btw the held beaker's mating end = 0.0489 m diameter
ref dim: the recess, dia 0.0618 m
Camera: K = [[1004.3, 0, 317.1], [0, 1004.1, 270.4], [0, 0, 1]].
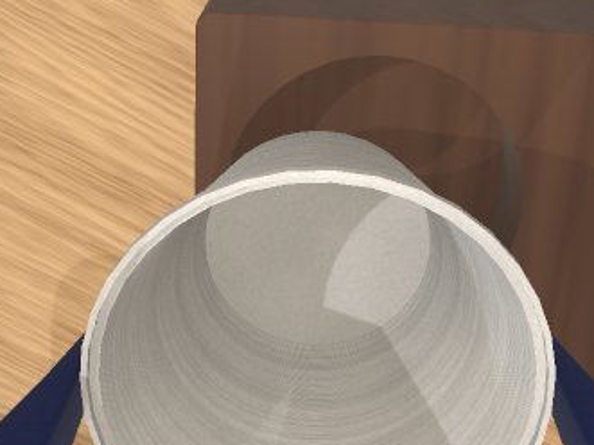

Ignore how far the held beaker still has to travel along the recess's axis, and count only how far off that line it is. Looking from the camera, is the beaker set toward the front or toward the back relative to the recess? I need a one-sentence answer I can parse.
It is set toward the back.

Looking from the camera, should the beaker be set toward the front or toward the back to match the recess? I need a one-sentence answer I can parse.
It should be set toward the front.

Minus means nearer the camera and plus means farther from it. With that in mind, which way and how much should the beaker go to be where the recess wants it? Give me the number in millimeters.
-7.5 mm

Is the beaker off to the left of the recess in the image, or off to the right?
It's off to the left.

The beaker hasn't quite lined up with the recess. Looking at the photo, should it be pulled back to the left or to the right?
It should be pulled back to the right.
